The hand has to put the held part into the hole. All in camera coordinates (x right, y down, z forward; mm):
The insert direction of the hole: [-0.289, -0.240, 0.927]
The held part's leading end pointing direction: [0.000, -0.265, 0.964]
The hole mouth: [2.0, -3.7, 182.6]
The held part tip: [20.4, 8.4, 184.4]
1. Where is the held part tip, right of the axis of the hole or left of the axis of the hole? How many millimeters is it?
17 mm right

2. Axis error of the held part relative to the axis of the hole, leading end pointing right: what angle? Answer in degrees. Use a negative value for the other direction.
17

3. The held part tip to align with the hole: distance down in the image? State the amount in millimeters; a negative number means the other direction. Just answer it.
-12

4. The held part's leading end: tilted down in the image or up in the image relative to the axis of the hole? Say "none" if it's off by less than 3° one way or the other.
none
